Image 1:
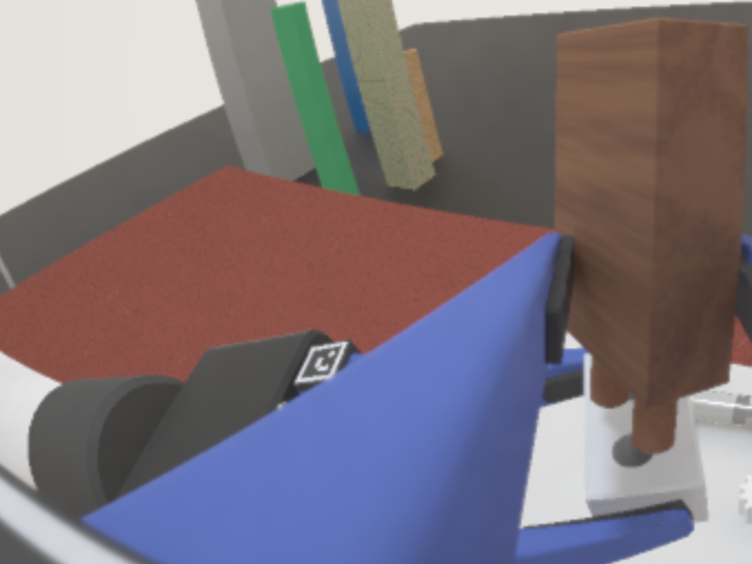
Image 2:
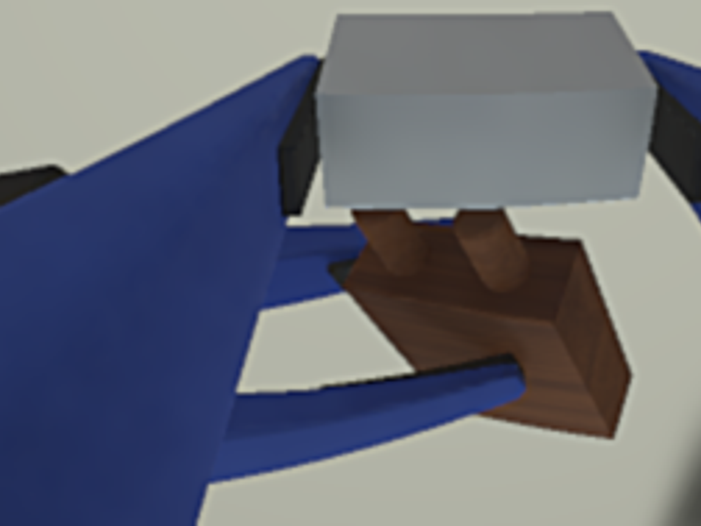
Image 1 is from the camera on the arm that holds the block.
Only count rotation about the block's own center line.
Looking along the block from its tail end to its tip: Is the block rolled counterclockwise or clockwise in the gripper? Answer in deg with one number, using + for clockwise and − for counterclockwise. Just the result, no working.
-26
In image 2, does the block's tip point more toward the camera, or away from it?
Toward
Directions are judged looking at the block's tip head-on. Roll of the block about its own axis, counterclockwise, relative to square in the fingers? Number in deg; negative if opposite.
-26
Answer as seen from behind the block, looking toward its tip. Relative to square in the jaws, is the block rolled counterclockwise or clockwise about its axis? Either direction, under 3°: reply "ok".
Counterclockwise
